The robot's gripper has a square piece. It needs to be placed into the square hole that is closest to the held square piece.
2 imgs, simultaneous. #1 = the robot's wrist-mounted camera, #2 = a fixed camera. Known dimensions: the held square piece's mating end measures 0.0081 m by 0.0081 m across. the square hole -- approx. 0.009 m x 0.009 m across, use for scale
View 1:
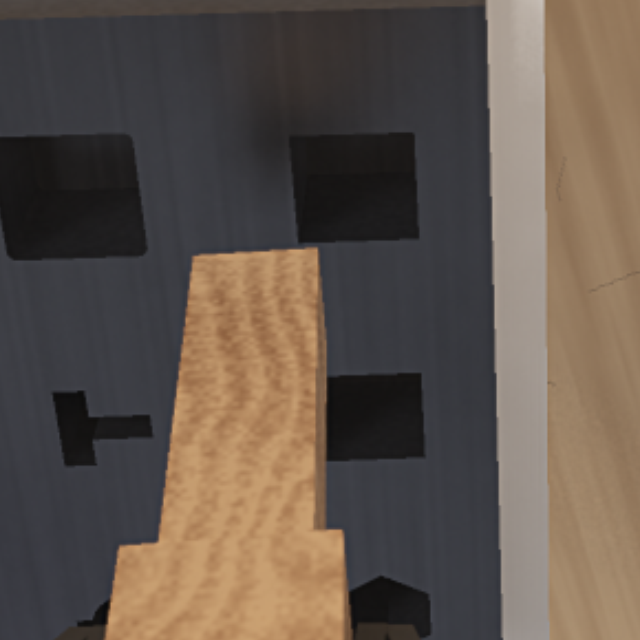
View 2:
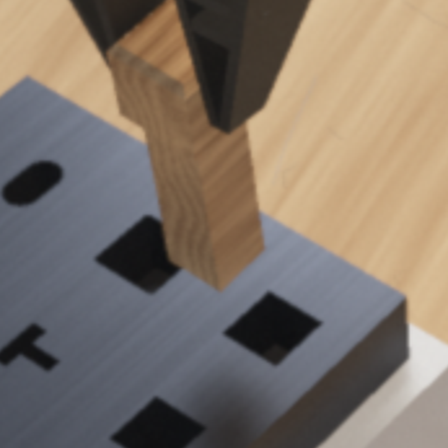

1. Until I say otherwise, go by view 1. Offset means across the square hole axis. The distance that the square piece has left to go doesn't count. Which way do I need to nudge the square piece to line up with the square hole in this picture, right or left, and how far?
Right, 5.4 mm
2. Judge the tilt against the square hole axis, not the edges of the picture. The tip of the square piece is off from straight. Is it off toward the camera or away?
toward
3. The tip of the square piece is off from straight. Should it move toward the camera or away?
away
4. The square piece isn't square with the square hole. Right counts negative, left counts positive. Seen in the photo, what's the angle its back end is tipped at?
-4°
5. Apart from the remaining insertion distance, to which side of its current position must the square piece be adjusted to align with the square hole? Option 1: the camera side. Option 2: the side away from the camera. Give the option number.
1
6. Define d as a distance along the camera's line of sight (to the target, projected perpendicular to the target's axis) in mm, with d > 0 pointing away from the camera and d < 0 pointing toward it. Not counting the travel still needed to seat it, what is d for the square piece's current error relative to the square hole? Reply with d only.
3.0
